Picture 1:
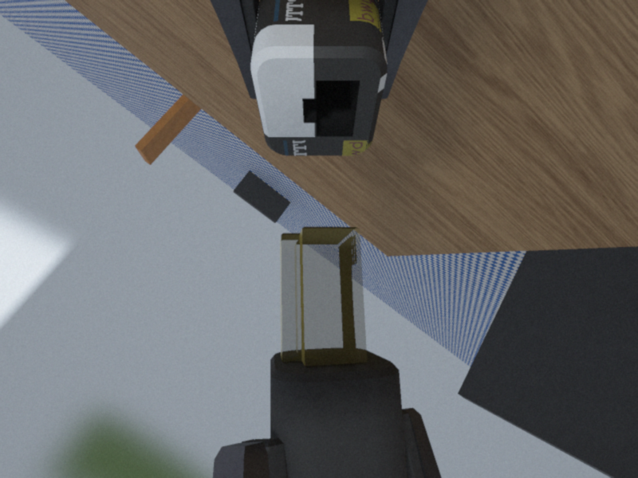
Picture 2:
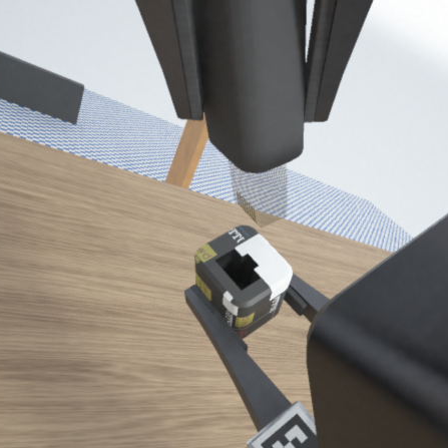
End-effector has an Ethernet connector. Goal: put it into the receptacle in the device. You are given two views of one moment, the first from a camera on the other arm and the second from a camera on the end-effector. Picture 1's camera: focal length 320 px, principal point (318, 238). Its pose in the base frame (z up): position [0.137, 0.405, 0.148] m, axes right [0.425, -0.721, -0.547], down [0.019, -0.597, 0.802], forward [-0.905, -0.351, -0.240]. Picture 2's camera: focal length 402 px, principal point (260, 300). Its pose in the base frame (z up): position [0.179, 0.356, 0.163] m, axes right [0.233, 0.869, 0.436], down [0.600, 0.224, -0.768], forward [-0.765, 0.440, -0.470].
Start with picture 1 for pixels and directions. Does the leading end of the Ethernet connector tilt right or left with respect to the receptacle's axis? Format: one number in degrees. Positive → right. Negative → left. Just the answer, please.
-1

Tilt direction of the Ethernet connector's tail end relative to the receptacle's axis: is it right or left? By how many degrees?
1 degree right

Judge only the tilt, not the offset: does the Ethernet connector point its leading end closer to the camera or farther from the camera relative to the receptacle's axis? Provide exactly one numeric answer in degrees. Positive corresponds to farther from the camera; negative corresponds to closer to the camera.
-14

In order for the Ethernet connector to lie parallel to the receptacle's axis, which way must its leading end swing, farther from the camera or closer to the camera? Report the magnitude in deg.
14 degrees farther

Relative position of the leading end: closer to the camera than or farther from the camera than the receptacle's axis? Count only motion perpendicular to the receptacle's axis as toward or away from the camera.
Closer

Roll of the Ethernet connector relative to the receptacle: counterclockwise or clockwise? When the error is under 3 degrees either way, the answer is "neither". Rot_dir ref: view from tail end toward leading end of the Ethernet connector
Clockwise
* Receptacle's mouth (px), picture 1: (336, 111)
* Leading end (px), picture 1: (323, 236)
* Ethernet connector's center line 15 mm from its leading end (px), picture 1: (327, 357)
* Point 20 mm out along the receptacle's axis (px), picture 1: (339, 212)
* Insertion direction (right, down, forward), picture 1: [0.00, -0.90, 0.44]
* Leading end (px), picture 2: (260, 208)
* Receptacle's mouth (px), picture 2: (237, 269)
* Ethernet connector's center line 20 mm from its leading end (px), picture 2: (252, 119)
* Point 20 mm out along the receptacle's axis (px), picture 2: (244, 221)
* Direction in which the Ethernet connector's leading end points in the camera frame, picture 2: [0.06, 0.62, 0.78]
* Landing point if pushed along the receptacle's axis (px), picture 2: (249, 269)
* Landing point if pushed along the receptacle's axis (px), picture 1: (322, 101)

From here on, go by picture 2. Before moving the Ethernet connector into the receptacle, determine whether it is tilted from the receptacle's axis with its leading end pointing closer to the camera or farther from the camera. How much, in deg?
9 degrees closer
